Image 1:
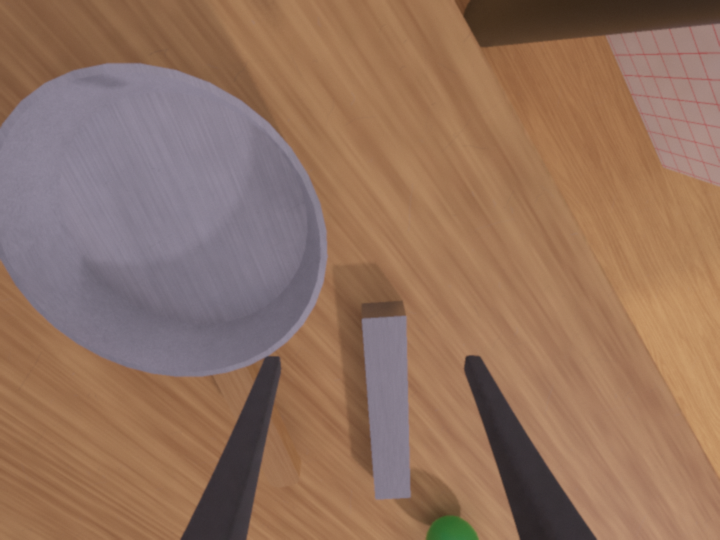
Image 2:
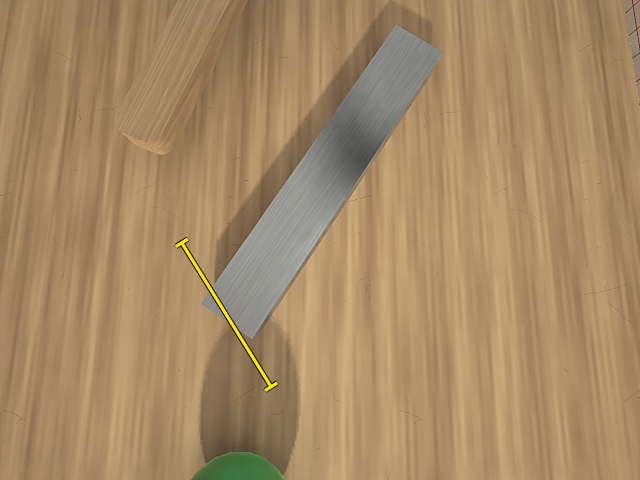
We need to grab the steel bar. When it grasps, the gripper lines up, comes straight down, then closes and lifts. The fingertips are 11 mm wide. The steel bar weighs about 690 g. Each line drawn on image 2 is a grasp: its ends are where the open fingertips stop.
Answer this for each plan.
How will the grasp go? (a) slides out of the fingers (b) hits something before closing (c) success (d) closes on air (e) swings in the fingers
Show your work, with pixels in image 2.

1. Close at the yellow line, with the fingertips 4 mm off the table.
Open fingertips: (181, 242) and (271, 386)
Way in: clear.
The fingers overlap it by 15 mm from their tips.
They meet a corner or a slope.
That's too steep for friction to hold.
Answer: a
